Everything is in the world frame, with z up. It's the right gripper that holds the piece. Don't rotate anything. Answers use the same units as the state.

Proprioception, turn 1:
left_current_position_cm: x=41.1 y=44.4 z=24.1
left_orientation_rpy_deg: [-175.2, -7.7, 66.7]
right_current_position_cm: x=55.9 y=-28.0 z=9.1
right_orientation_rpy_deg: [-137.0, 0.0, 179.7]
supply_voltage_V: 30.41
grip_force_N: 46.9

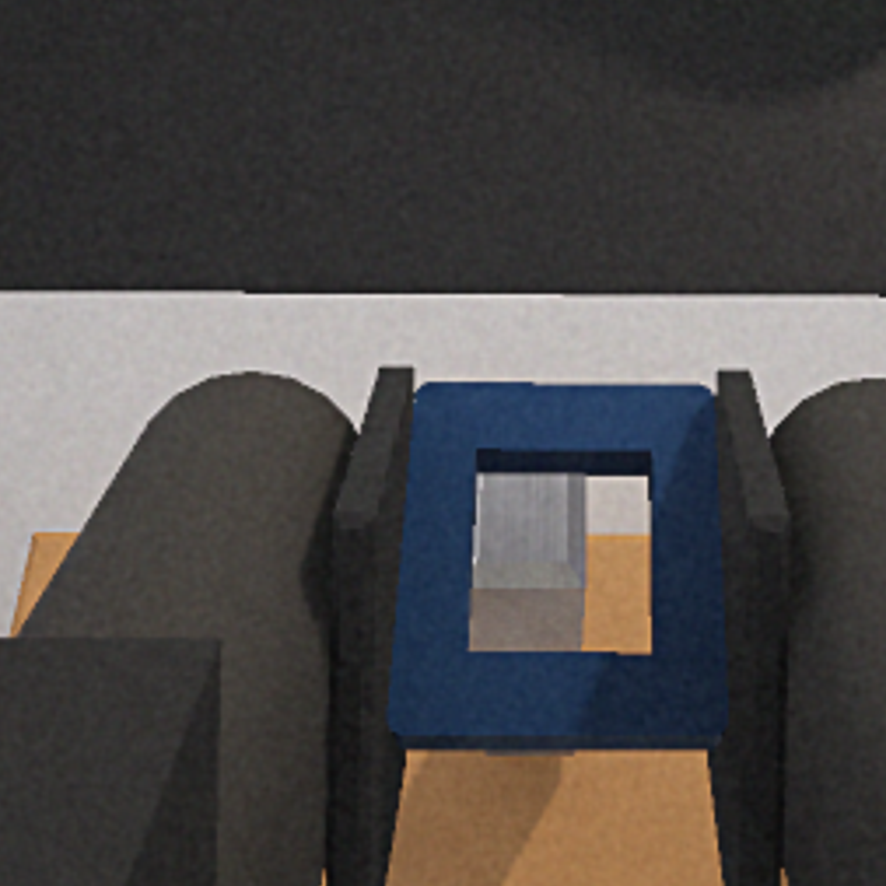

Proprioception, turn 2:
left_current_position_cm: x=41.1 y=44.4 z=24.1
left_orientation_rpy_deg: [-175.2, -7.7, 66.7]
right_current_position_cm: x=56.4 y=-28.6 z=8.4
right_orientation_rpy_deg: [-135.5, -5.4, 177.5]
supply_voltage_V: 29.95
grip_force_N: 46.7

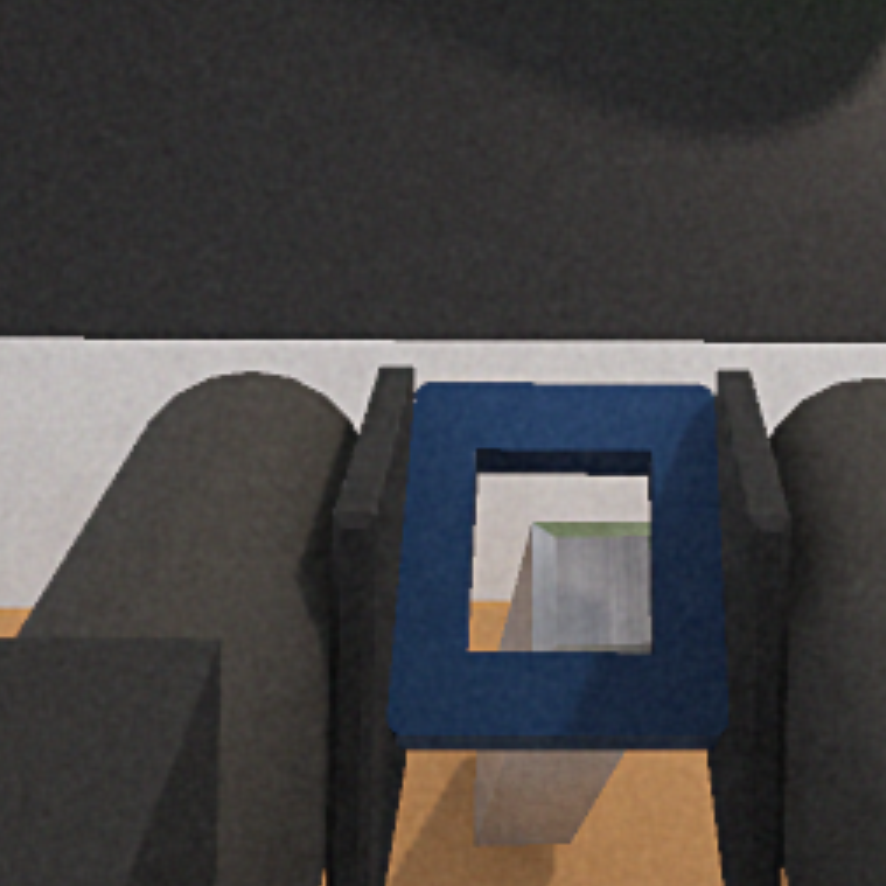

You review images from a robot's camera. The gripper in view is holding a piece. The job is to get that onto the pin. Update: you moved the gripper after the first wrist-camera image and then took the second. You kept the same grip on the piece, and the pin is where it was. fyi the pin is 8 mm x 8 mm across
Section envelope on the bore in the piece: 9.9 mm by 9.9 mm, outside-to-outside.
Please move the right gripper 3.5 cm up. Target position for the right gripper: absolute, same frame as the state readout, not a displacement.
x=56.4 y=-28.6 z=11.9

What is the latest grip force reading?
46.7 N
